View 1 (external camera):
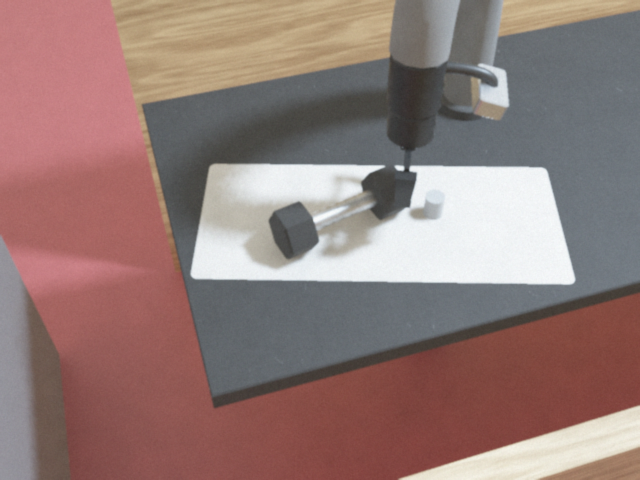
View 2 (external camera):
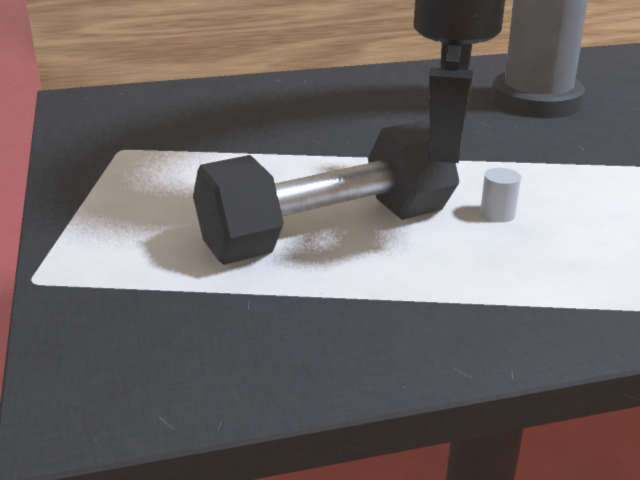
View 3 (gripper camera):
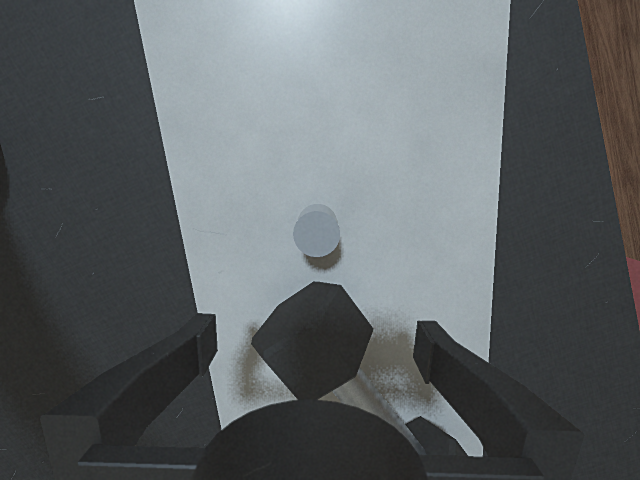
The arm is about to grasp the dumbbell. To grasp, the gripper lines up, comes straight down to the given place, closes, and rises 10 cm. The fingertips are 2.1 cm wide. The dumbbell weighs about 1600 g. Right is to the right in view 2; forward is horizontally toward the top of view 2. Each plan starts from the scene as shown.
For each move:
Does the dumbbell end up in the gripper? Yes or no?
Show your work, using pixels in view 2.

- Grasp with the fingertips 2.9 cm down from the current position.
Open fingertips: [440, 194] and [447, 138]
Their height above the table: 3.8 cm
Way in: clear.
The fingers overlap it by 2.2 cm from their tips.
They meet a corner or a slope.
That's too steep for friction to hold.
Answer: No

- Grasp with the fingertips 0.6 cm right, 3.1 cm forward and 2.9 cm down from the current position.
Open fingertips: [443, 174] and [450, 123]
Their height above the table: 3.8 cm
Way in: a finger hits the dumbbell at [430, 159].
Answer: No
